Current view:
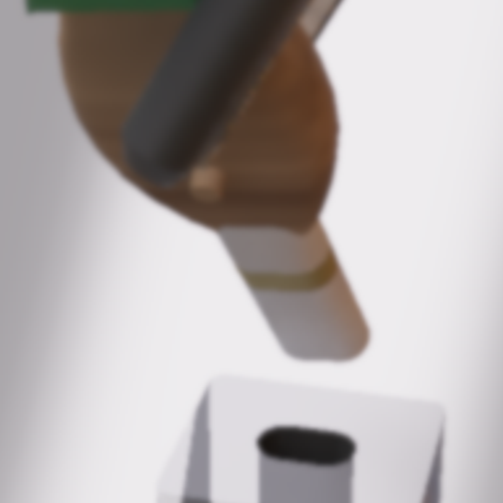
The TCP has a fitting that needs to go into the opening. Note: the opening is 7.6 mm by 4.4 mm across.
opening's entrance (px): (306, 445)
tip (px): (325, 338)
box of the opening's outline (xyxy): [258, 426, 354, 464]
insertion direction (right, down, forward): [-0.02, 0.92, 0.39]
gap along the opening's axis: 10 mm
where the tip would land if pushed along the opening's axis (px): (324, 446)
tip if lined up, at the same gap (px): (307, 337)
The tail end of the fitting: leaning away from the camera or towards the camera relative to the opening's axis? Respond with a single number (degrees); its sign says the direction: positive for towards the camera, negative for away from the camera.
32
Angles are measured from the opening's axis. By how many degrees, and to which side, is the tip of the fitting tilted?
14° to the right
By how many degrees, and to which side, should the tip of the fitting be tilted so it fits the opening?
14° to the left
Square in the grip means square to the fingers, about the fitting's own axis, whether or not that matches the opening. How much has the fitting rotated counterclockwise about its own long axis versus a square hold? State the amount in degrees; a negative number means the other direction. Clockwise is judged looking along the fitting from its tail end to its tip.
-5
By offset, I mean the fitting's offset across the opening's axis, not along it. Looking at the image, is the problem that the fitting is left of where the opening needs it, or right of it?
It's right of it.
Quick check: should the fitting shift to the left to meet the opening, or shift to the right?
It should shift to the left.
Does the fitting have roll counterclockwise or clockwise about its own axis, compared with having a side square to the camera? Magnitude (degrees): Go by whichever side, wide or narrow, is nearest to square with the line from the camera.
clockwise, 33 deg
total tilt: 34 deg
